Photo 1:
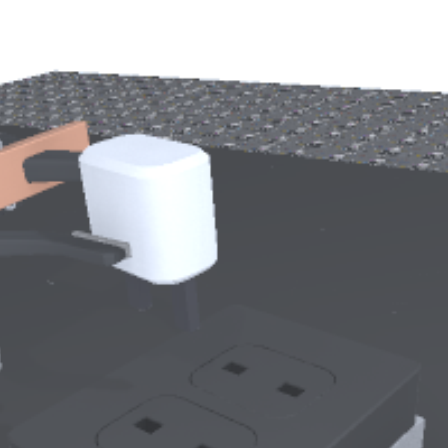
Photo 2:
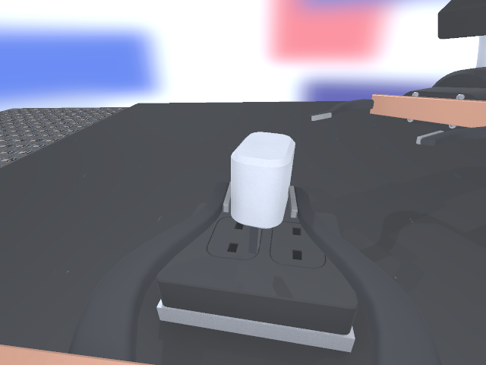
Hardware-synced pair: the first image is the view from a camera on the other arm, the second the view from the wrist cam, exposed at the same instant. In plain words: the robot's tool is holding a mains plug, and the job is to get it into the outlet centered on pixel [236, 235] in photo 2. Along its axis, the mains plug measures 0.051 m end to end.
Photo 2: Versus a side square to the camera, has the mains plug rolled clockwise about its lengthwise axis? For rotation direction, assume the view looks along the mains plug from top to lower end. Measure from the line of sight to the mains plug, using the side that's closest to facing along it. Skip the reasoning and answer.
yes
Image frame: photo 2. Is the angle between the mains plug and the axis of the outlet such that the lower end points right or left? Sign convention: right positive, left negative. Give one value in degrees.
-2.5
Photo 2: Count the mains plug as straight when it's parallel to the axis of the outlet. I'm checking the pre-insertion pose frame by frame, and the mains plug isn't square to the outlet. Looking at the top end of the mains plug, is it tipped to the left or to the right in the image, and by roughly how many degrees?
To the right, about 2.5°
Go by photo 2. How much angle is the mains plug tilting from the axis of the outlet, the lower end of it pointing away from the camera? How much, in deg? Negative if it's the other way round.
0.5
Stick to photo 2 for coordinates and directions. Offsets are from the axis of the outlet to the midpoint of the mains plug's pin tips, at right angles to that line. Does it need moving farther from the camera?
Yes.
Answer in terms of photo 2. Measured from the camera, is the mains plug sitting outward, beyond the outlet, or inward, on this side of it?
Inward
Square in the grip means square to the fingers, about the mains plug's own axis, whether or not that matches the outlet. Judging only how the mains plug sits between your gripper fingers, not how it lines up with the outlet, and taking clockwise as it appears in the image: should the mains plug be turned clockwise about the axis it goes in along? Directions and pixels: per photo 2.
No
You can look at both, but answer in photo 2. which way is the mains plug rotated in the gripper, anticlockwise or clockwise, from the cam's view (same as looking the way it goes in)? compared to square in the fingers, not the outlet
clockwise
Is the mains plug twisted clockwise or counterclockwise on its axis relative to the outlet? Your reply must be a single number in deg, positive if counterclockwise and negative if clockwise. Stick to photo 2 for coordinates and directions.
-5.8
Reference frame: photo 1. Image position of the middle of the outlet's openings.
(261, 378)
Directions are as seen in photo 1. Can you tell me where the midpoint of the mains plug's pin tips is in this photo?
(163, 317)
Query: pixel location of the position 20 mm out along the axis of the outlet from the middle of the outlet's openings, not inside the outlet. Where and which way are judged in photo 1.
(260, 321)
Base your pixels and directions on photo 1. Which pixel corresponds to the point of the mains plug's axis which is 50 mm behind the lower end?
(141, 152)
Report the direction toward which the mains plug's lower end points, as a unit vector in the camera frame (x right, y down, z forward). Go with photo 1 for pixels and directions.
[0.09, 0.84, 0.53]
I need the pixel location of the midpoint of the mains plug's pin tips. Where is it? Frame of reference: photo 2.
(258, 235)
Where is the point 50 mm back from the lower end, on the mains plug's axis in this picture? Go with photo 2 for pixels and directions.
(265, 145)
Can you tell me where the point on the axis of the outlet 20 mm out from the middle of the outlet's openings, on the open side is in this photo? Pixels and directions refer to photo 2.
(235, 210)
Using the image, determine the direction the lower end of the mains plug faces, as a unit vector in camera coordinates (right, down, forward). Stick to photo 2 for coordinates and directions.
[-0.03, 0.88, 0.48]
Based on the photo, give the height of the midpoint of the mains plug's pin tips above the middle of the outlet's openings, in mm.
22 mm
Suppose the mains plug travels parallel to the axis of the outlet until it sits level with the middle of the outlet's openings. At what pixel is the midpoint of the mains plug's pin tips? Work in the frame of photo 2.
(258, 265)
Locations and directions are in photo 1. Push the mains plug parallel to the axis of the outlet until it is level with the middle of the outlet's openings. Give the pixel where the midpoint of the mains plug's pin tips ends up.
(169, 379)
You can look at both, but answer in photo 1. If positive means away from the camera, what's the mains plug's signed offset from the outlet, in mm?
+3 mm
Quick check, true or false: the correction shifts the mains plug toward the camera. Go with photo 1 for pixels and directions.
True
